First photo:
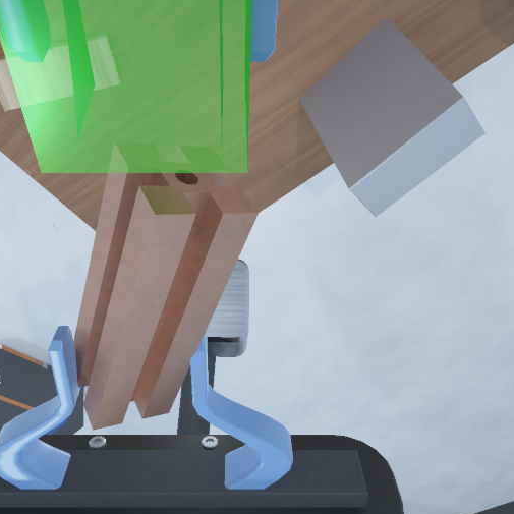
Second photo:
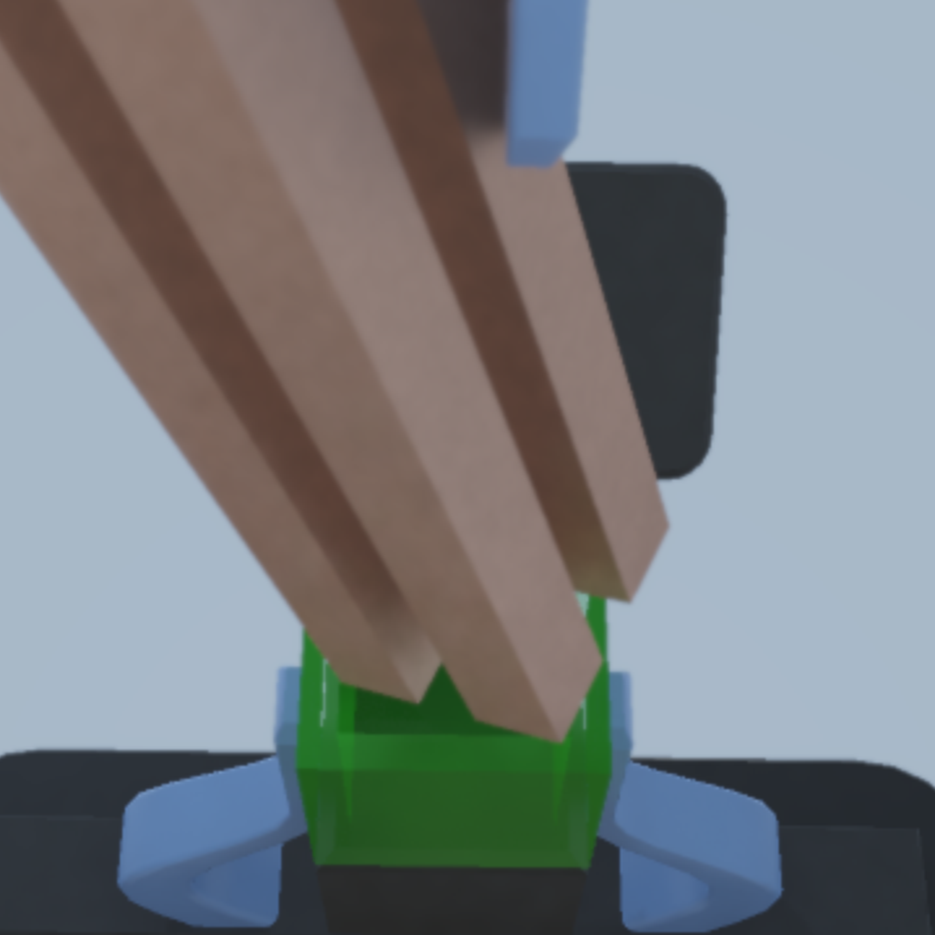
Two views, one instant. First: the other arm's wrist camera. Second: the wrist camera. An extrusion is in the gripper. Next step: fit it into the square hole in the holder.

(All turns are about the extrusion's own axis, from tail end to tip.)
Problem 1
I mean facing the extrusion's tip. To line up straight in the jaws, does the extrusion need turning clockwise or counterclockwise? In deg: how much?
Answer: 27° clockwise
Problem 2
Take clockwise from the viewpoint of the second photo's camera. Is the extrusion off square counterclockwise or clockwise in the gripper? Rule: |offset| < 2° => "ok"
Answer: Clockwise
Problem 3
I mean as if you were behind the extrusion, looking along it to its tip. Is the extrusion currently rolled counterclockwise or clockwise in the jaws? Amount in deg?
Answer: 27° clockwise
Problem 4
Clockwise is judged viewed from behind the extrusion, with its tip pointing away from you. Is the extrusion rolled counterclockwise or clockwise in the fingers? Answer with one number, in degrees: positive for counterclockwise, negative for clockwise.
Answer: -27
